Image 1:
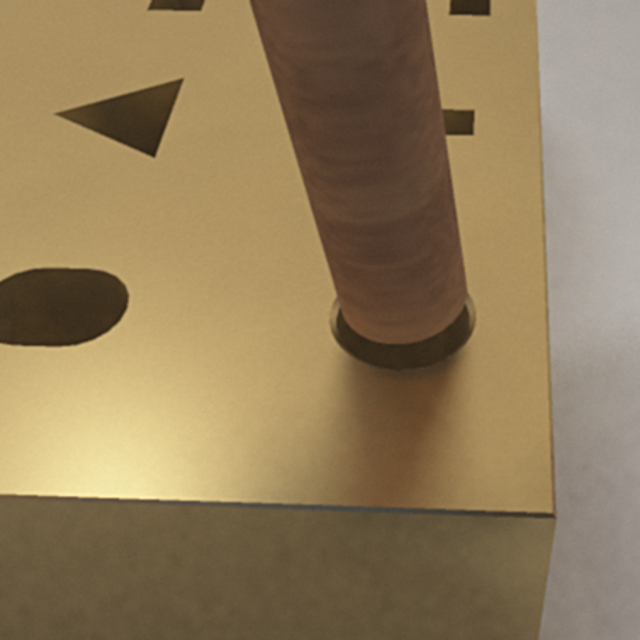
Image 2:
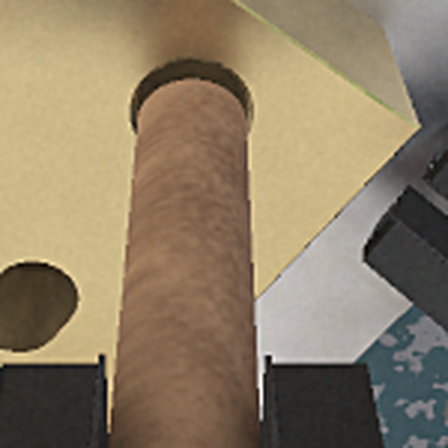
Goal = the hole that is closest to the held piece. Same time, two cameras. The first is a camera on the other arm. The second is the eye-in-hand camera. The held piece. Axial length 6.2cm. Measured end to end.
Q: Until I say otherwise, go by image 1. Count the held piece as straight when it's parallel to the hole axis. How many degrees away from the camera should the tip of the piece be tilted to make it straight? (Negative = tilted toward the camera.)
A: -3°

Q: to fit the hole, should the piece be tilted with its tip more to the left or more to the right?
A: left

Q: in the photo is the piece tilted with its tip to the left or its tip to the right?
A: right

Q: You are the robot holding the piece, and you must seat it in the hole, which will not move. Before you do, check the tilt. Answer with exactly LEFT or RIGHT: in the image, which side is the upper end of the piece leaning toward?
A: LEFT
